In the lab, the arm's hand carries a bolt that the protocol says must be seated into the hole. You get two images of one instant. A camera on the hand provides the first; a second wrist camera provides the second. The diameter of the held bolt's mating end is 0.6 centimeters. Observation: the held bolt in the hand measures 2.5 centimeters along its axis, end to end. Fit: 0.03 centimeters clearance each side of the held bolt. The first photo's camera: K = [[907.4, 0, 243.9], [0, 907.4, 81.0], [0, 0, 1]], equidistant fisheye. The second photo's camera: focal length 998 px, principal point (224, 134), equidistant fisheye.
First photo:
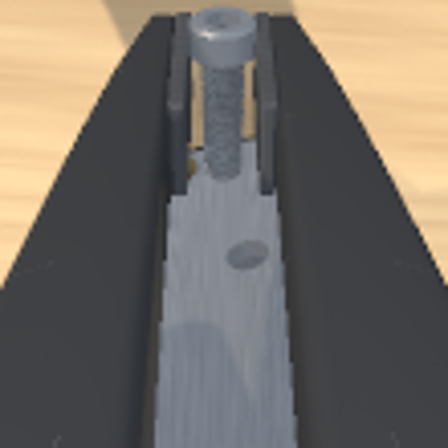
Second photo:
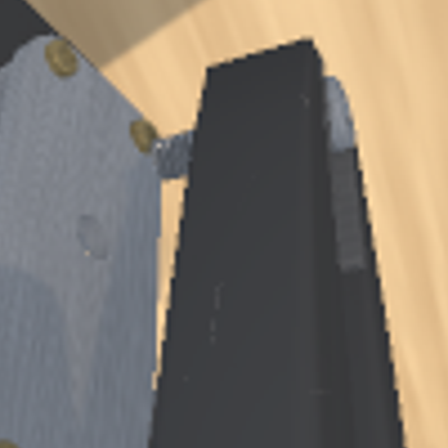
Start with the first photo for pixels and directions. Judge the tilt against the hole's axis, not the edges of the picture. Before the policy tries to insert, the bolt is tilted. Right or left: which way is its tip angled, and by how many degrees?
Left, 13 degrees

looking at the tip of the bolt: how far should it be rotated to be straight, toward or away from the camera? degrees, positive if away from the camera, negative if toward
-3°

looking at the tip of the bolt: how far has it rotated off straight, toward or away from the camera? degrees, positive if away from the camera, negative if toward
+3°

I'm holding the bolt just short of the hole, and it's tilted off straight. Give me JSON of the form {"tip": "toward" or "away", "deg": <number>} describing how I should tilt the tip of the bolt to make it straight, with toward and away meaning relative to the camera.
{"tip": "toward", "deg": 3}

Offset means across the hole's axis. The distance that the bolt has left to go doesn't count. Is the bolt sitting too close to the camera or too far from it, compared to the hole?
Too far

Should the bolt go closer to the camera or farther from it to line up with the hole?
Closer

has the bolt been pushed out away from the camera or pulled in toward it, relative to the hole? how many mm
pushed out away from the camera, 7 mm
